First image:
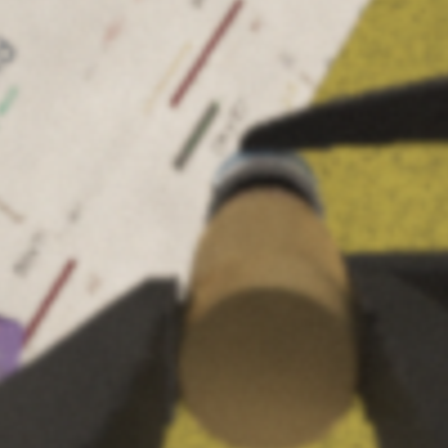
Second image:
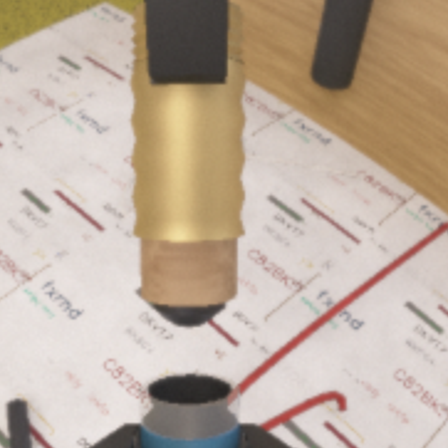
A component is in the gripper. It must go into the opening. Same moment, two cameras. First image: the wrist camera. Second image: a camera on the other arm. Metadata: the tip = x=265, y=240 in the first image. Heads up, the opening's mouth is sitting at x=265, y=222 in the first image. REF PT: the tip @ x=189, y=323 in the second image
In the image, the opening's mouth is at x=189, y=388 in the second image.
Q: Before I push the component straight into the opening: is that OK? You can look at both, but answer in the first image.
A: Yes. It's lined up and straight, so push it straight in.

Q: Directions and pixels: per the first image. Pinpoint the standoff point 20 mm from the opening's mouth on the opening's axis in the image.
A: x=265, y=250

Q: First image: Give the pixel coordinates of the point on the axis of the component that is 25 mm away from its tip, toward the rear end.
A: x=266, y=283

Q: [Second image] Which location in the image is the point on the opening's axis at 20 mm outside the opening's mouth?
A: x=188, y=291

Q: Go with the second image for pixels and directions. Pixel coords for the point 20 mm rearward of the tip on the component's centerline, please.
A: x=188, y=220

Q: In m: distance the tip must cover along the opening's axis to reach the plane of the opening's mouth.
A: 0.0136 m

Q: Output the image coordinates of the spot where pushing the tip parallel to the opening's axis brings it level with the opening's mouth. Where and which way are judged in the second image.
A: x=189, y=388

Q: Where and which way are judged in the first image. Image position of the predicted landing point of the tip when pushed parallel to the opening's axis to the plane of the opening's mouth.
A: x=265, y=222
